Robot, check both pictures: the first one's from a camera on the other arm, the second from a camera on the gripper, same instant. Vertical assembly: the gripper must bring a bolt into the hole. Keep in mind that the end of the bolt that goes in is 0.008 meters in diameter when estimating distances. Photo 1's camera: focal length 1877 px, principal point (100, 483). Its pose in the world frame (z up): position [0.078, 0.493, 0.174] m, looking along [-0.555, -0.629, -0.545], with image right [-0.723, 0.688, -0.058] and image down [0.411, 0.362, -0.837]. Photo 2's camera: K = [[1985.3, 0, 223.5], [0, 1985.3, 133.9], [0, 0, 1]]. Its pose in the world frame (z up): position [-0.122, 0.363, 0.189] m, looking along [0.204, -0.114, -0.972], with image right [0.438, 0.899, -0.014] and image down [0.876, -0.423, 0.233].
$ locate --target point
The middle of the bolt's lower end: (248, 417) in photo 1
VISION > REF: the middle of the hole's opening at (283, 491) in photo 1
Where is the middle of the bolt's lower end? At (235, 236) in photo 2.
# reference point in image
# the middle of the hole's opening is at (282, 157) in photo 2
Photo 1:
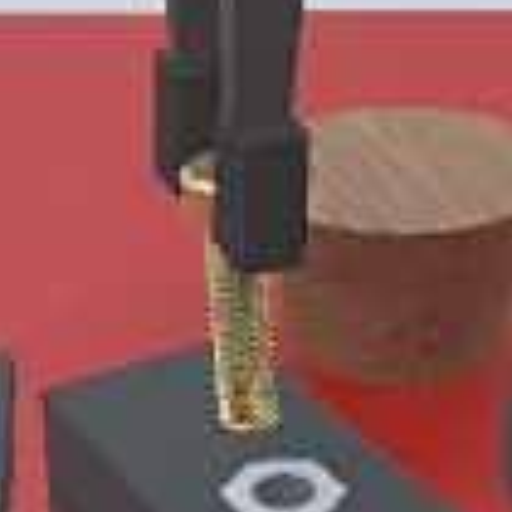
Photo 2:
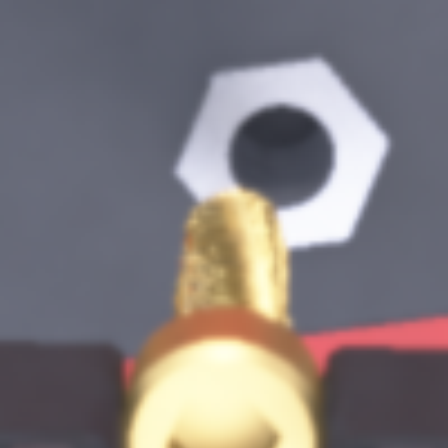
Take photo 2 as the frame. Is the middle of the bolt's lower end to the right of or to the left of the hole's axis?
left

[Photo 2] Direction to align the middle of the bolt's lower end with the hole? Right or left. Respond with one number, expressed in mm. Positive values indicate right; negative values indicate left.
4

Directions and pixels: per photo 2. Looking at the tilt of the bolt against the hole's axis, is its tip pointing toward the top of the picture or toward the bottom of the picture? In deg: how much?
up, 3°

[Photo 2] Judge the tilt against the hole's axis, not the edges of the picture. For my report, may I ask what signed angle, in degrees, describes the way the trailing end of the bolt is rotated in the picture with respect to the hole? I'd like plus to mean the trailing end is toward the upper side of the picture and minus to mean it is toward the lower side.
-3°

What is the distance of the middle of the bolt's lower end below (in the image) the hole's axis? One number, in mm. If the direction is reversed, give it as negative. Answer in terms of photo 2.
4

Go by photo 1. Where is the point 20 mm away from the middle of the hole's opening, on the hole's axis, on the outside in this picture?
(283, 365)

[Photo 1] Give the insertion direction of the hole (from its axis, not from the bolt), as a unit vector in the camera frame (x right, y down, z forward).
[0.06, 0.84, 0.54]

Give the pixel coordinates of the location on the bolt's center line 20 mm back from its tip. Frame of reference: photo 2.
(229, 333)

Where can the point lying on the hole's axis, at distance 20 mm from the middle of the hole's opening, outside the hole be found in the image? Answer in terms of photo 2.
(286, 224)

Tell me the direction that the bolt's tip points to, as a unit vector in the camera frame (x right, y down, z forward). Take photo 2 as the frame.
[0.03, -0.28, 0.96]

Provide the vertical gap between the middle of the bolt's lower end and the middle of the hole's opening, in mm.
11 mm

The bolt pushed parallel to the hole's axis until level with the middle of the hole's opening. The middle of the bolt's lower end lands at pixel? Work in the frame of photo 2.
(236, 199)

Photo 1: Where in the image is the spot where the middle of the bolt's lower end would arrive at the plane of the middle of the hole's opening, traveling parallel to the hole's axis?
(249, 483)

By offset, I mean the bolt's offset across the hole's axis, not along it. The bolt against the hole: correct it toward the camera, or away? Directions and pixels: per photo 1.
toward the camera
